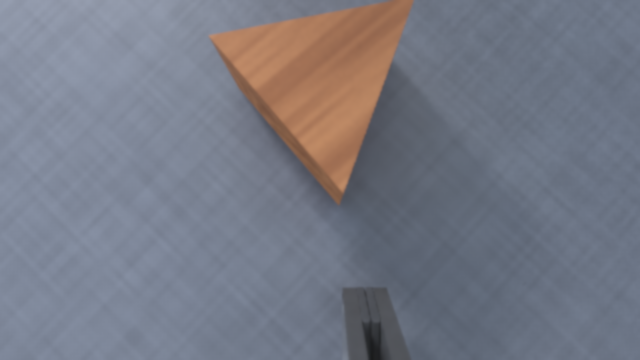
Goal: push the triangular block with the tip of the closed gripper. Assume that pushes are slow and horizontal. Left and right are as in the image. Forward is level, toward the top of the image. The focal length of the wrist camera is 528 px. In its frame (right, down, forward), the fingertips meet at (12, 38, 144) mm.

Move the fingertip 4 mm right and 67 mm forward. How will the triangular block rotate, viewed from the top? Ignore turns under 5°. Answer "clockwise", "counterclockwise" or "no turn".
counterclockwise

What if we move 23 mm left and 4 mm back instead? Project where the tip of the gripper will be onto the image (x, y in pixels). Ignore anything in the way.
(278, 334)

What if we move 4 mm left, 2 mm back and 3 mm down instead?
(347, 321)
